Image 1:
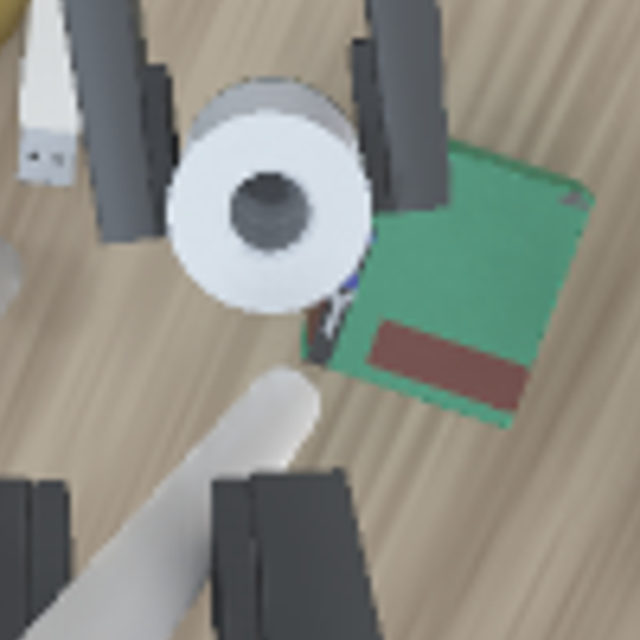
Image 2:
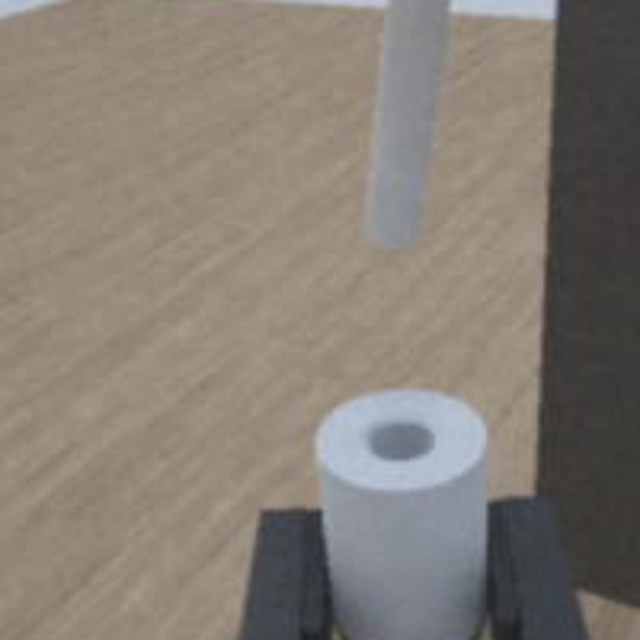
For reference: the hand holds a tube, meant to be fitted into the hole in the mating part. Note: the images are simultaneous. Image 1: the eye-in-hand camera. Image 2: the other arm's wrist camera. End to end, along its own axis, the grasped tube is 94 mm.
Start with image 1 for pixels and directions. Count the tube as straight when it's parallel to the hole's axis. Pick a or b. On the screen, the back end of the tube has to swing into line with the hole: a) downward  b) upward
a
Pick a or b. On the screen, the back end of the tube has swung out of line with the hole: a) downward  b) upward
b
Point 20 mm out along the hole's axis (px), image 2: (392, 283)
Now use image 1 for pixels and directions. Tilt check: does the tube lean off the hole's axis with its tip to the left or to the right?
Right
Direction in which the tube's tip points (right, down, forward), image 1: [0.27, -0.07, 0.96]
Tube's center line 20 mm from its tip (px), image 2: (410, 68)
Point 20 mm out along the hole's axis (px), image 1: (267, 257)
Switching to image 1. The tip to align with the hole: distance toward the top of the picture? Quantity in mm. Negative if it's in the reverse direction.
13
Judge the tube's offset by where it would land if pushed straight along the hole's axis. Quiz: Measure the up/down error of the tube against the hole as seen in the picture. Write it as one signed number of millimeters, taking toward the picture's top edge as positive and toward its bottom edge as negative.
-13 mm
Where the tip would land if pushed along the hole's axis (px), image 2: (398, 375)
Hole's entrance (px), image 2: (400, 436)
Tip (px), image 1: (283, 404)
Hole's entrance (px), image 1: (268, 213)
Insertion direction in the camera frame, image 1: [0.11, -0.15, 0.98]
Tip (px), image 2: (390, 233)
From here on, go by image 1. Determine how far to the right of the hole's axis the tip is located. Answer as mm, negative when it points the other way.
2
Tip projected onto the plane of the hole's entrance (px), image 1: (283, 346)
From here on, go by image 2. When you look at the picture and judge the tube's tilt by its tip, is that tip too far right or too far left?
The tip is too far left.
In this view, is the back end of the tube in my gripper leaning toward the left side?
No
